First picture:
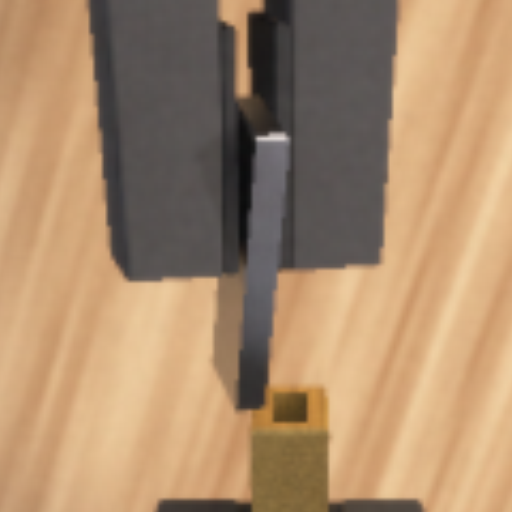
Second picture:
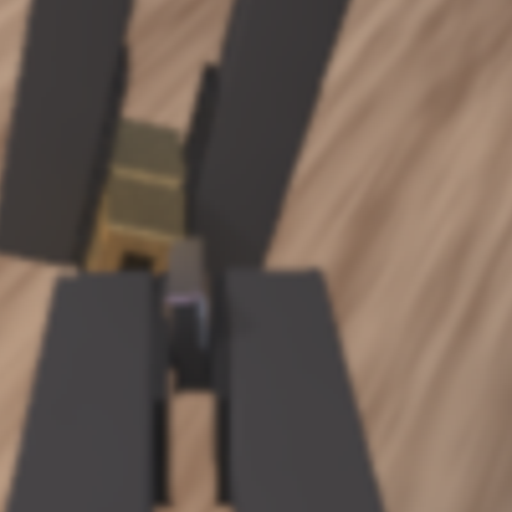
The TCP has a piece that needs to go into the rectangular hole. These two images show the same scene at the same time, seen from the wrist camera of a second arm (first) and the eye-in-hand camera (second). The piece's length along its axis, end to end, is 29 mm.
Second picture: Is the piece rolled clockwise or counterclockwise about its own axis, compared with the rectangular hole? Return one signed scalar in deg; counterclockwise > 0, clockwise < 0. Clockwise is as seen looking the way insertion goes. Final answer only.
18

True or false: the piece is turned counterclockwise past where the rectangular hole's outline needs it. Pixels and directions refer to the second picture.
True

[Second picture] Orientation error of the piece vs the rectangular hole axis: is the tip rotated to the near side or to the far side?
far side

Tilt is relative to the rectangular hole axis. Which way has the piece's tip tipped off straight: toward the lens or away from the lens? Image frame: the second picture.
Away from the lens, by 16°.

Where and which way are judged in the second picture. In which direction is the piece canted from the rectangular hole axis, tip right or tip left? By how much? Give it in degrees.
right, 1 deg

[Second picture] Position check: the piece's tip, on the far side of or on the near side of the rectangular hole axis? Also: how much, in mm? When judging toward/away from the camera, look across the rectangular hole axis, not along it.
near side, 3 mm

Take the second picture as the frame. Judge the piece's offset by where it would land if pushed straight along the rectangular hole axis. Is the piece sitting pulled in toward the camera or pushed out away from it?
Pulled in toward the camera, 3 mm.

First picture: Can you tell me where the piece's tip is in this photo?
(238, 388)

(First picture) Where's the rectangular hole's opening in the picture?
(289, 406)

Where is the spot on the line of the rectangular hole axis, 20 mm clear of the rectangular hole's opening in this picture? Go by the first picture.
(289, 206)

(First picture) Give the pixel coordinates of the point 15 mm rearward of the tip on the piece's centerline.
(248, 252)

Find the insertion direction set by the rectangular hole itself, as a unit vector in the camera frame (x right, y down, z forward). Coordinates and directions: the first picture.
[0.00, 0.93, 0.37]

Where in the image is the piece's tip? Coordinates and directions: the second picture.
(190, 281)

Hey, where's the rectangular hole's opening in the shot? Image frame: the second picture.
(130, 291)

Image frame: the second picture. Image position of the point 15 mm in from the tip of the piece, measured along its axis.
(189, 313)

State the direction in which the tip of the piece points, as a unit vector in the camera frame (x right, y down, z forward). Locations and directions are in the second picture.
[-0.02, -0.14, 0.99]

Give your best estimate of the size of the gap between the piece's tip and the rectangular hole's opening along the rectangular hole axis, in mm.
3 mm

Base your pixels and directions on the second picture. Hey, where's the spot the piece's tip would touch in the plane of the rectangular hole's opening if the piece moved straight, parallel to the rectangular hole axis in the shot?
(190, 265)

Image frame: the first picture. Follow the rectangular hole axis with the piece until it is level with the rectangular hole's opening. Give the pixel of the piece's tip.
(238, 420)

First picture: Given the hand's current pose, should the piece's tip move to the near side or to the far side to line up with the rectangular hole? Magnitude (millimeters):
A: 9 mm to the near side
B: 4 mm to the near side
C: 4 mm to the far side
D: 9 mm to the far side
C

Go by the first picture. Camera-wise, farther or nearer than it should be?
Nearer

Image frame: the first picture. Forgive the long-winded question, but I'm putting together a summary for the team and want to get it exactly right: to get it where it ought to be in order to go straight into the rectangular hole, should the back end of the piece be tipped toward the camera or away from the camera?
Away

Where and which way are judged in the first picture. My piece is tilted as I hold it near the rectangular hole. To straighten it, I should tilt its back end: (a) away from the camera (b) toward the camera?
a
